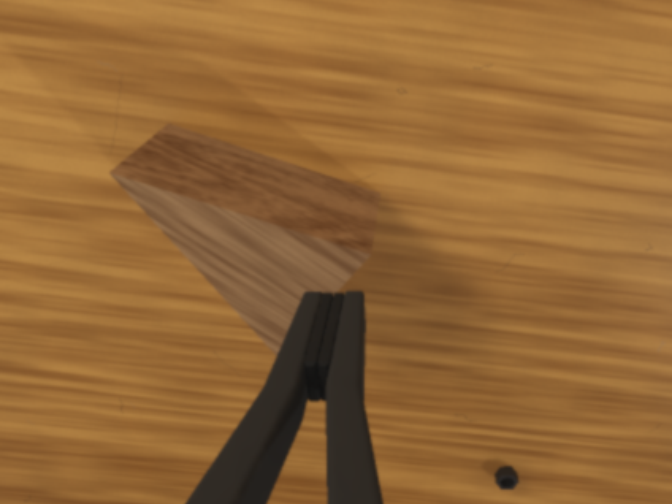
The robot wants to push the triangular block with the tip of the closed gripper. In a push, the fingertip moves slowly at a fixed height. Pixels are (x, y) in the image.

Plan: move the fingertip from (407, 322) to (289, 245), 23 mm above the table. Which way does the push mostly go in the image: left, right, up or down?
left

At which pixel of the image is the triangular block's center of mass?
(272, 231)

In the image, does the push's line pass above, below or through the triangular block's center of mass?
Through it

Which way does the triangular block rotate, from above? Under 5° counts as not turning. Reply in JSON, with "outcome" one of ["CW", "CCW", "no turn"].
{"outcome": "no turn"}
